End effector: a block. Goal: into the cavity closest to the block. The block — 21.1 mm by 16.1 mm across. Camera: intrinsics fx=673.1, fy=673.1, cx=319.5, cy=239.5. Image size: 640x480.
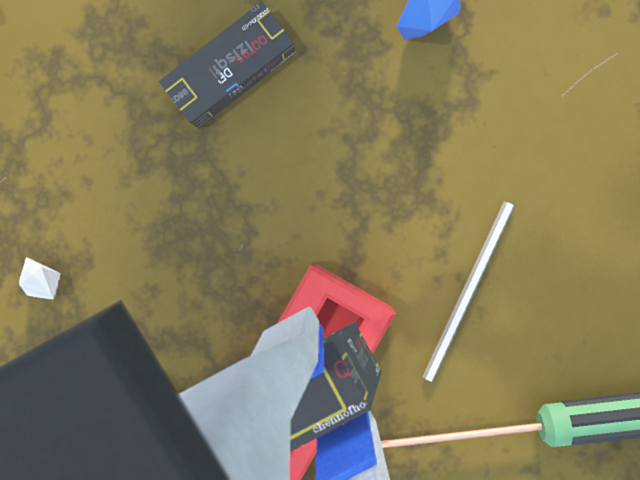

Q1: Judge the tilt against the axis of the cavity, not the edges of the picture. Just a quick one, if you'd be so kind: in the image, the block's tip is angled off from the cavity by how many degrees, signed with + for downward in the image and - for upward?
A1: +3°
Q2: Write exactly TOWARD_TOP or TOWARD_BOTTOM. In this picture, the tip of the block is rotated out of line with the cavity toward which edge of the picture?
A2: TOWARD_BOTTOM
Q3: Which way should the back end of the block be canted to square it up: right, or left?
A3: It should be canted right.
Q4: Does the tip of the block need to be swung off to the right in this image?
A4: No.
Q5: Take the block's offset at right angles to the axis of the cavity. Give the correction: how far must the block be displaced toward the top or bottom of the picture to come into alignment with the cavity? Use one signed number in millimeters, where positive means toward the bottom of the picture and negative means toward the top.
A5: +1.8 mm
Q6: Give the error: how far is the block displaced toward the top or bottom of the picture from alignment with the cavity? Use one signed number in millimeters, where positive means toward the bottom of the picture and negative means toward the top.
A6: -1.8 mm
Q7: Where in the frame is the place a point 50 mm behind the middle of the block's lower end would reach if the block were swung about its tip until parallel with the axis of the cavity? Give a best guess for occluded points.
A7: (337, 409)
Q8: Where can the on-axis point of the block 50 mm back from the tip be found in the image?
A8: (309, 396)
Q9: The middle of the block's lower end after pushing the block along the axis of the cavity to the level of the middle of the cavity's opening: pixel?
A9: (334, 328)
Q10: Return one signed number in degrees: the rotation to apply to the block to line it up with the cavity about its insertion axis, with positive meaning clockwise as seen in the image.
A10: -32
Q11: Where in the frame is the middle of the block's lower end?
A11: (336, 363)
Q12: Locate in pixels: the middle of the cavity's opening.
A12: (332, 333)
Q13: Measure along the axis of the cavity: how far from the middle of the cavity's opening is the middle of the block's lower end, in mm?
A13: Can't tell exactly from nearly end-on: about 66 to 93 mm. A side view would help.
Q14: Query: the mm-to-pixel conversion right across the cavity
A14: 2.6
